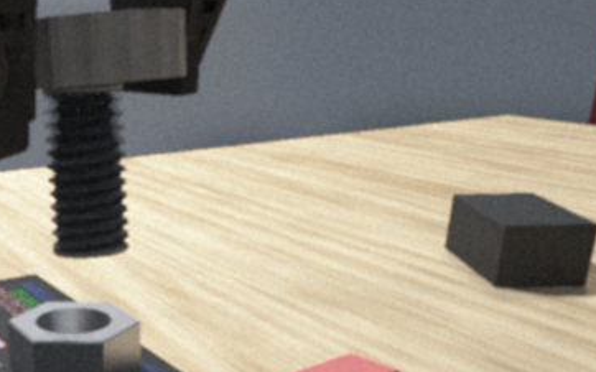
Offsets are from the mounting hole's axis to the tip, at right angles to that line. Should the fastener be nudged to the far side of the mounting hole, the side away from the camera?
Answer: Yes
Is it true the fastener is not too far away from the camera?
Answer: Yes
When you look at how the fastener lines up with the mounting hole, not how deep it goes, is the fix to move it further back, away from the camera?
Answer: Yes
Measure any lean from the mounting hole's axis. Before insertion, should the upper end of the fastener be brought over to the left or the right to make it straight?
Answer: right
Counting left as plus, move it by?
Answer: 4 mm
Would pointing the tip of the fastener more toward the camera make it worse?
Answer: Yes
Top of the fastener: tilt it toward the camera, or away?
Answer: Toward
